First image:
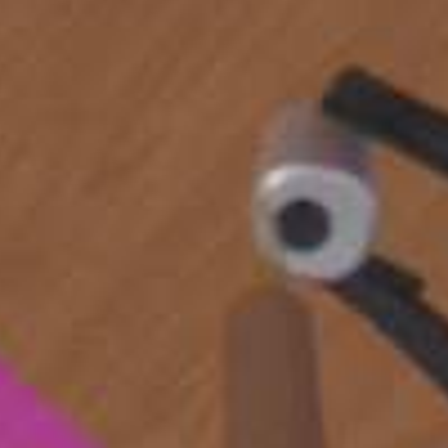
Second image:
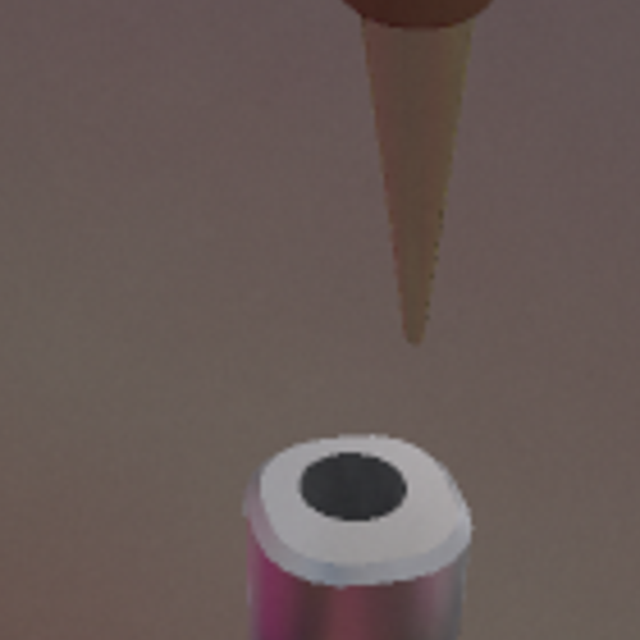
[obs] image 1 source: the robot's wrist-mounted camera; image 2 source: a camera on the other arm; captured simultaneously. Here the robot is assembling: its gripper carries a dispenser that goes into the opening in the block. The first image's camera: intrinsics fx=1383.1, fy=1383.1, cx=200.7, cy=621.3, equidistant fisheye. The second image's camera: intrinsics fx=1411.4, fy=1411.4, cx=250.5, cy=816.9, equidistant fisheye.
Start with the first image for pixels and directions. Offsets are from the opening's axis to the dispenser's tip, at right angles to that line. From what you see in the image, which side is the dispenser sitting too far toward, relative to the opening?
The left
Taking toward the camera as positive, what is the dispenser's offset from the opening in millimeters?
8.4 mm
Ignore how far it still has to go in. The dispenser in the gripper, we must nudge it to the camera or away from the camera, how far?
Away from the camera, 8.4 mm.
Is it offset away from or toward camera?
Toward
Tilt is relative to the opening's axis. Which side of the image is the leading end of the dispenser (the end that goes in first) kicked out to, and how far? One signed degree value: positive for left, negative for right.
6°
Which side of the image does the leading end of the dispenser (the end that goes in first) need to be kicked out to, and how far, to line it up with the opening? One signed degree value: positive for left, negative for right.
-6°
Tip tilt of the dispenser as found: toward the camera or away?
As found, the tip is tilted 5° toward the camera.
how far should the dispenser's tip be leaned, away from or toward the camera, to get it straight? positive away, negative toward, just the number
+5°
